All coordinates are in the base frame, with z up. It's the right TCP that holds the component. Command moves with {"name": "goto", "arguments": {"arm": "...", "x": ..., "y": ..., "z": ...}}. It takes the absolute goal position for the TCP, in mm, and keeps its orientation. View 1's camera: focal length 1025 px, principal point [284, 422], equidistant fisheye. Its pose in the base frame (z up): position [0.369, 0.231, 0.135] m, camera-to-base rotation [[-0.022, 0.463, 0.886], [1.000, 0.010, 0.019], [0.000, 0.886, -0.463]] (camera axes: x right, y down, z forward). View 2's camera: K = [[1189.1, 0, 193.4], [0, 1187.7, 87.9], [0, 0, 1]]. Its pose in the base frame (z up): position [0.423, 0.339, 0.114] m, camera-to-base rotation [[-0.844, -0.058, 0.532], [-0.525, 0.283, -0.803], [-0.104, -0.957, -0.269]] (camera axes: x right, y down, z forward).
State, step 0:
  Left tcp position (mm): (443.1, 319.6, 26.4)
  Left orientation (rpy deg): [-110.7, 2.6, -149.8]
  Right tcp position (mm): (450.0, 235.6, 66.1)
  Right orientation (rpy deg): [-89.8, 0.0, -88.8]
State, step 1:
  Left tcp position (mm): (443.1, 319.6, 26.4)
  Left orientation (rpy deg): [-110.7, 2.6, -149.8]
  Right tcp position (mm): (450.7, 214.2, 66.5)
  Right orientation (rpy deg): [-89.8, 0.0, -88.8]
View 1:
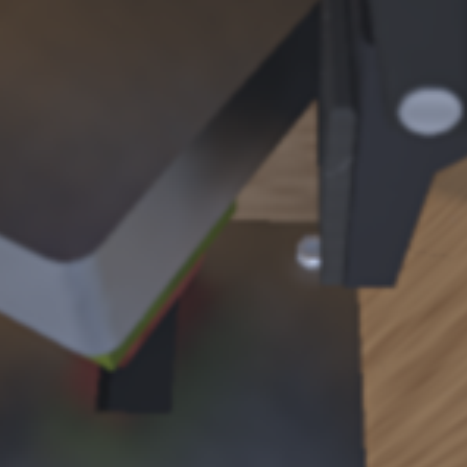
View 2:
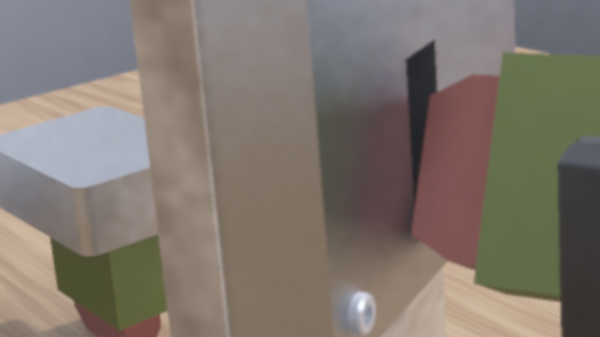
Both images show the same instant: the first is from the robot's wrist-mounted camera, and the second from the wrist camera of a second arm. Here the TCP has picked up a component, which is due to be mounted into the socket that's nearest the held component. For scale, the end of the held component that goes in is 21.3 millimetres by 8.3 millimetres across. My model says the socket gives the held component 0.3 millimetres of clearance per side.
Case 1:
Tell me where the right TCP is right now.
(450.7, 214.2, 66.5)
